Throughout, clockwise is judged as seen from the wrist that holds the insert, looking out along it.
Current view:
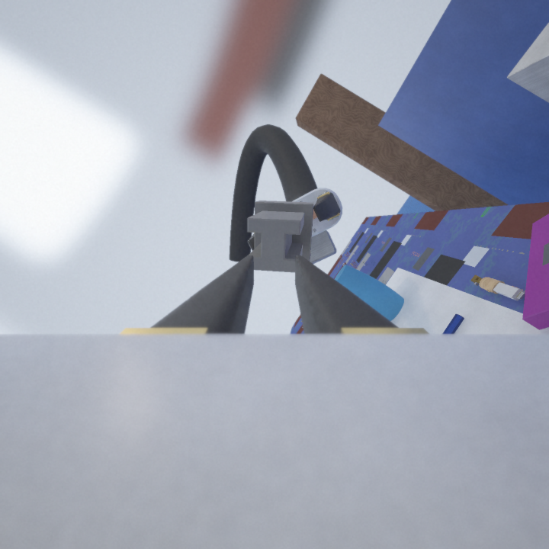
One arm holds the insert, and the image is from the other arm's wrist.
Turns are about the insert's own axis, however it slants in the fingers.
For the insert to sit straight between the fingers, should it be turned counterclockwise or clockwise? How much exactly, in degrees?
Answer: Clockwise, 30 deg
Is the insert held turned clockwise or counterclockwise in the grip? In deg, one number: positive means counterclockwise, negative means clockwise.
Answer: 30
